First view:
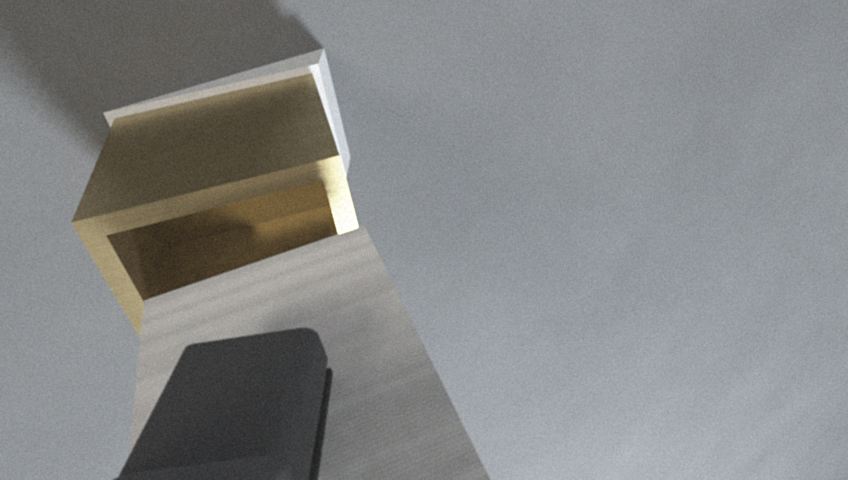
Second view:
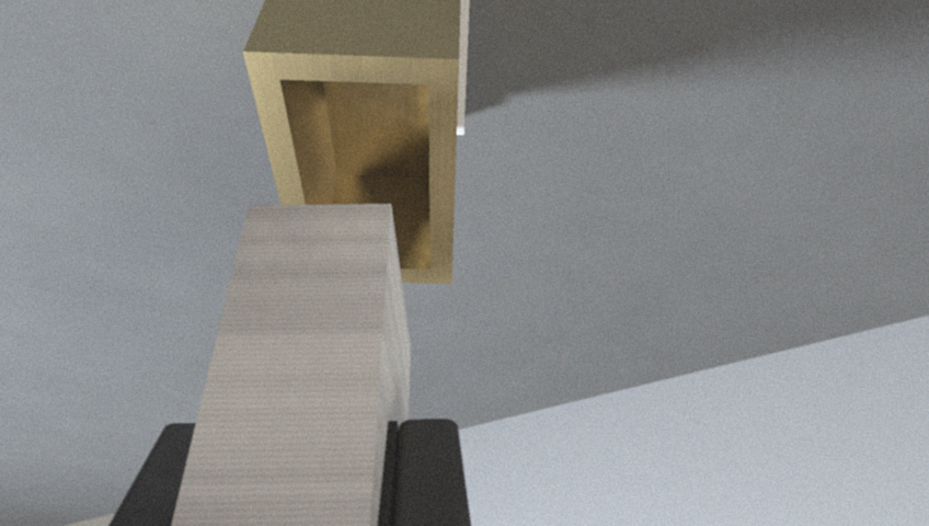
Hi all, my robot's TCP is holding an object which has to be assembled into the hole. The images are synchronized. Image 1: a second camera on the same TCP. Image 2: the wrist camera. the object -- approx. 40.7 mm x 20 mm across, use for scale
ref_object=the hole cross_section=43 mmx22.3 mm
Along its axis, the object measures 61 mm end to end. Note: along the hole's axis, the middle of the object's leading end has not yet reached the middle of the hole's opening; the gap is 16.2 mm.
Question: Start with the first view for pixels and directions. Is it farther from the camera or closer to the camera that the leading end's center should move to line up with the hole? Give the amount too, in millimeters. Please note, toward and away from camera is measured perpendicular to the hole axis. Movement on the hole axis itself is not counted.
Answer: closer, 0.9 mm

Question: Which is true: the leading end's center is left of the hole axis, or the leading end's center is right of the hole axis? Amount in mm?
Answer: right, 7.1 mm

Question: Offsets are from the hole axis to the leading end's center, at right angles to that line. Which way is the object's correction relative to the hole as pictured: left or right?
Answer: Left

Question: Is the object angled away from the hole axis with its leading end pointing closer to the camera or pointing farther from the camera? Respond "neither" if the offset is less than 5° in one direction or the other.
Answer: neither

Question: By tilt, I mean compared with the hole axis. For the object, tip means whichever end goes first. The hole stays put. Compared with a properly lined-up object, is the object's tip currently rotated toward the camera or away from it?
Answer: The tip is rotated 3° away from the camera.

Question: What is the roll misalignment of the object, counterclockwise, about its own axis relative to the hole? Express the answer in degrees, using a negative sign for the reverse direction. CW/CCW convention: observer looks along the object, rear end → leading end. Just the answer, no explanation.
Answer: 2

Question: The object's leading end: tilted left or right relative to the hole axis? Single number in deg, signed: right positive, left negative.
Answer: -4

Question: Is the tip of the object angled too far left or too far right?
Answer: Too far left

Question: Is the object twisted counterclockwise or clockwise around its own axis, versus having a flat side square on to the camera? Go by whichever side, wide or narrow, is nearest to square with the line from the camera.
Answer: counterclockwise
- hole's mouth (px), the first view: [235, 251]
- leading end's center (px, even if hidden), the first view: [275, 300]
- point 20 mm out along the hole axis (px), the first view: [235, 312]
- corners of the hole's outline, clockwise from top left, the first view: [105, 235], [323, 180], [347, 265], [152, 318]
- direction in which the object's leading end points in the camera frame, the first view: [-0.32, -0.50, 0.80]
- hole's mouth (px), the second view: [365, 188]
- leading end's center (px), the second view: [342, 284]
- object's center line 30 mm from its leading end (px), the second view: [321, 461]
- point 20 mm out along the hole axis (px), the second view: [351, 276]
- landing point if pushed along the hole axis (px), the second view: [353, 214]
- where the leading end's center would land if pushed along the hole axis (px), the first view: [270, 253]

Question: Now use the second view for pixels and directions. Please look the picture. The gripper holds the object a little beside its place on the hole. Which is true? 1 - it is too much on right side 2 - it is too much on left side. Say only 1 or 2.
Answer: 2
